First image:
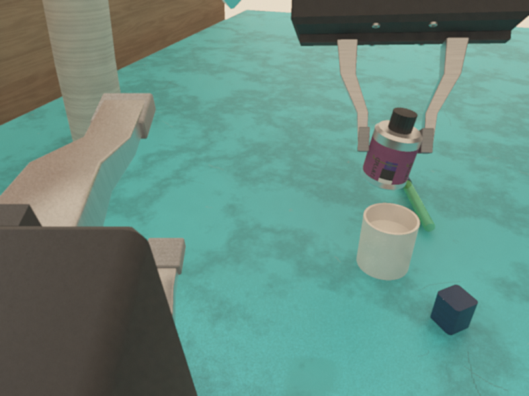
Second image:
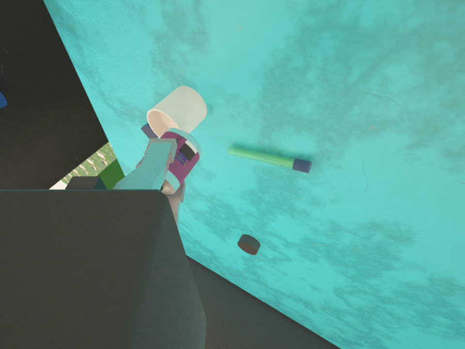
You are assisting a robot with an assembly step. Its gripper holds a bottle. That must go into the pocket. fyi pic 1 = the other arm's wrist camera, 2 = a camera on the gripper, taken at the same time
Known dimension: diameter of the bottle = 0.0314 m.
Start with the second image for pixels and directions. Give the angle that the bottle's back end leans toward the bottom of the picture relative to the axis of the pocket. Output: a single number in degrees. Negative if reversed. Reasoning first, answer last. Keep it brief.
Leading end at [185, 141]
10 mm back along its center line: [178, 151]
If it were straight, that would be at [177, 150]
The difference has a component of 1.2 px toward the bottom of the picture
At about 1.4 px/mm, that's 1.2 / 1.4 = 0.9 mm
Its back end leans asin(0.9 / 10) = 5° that way, so its leading end points toward the top of the picture
Final answer: +5
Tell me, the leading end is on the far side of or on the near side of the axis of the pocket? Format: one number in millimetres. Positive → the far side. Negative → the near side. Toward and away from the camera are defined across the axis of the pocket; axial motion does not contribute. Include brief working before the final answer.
The second image: leading end at [185, 141], pocket at [164, 127]
The first image: leading end at [382, 179], pocket at [391, 218]
Let g be the gap along the axis, d the offset away from the second image's camera, and s the offset downward in the second image
s ≈ 19.0 mm
In the second image it looks -4.5 mm out along the axis: 0.86 g + 0.52 d - 0.03 s = -4.5
In the first image it looks -11.0 mm across the axis (right is positive): 0.84 d + 0.54 s = -11.0
Solving: g = 10.7 mm, d = -25.3 mm
Final answer: -25.3
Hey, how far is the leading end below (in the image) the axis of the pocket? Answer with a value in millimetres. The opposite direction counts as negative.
+19.0
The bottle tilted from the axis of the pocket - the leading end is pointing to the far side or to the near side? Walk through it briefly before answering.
If it were straight, the bottle would be seen about 58° from end-on
It's seen about 63° from end-on
Its back end leans 63 - 58 = 5° to the far side, so its leading end points to the near side
Final answer: Near side
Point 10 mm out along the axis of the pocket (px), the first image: [393, 205]
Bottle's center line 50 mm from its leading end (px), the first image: [404, 113]
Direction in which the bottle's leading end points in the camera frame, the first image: [-0.14, 0.82, 0.55]
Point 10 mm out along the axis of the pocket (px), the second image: [156, 135]
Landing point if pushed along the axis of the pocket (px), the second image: [193, 133]
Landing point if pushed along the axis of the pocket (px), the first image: [380, 192]
